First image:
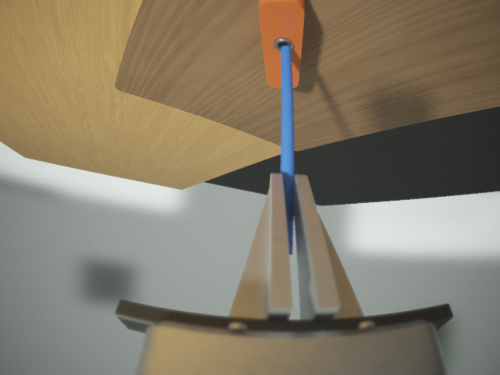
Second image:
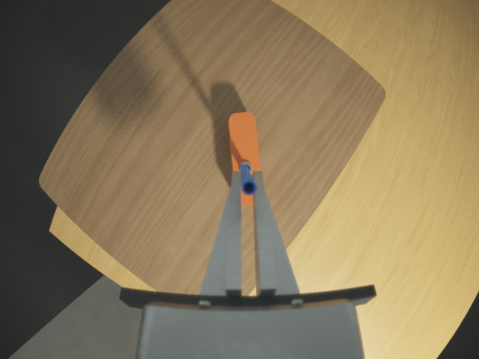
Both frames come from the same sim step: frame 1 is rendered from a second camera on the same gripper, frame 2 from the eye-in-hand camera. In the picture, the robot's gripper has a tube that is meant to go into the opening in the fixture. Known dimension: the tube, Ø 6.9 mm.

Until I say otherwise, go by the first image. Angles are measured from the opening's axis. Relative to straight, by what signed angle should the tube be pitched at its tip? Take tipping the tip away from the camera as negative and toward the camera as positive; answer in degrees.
+6°
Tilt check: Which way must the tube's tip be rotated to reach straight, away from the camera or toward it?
The tip must be rotated 6° toward the camera.
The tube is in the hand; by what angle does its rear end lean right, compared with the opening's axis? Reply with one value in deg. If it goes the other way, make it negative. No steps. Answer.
4
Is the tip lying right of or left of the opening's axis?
right
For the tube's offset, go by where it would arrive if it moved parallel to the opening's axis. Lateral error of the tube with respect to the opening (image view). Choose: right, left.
Right
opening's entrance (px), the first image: [282, 46]
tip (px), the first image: [286, 49]
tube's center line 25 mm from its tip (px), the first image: [286, 76]
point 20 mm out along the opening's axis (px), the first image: [281, 68]
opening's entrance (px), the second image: [245, 168]
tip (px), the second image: [243, 167]
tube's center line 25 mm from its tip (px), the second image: [244, 169]
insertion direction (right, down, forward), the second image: [-0.06, -0.02, 1.00]
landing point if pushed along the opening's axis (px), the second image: [243, 167]
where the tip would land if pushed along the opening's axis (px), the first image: [286, 47]
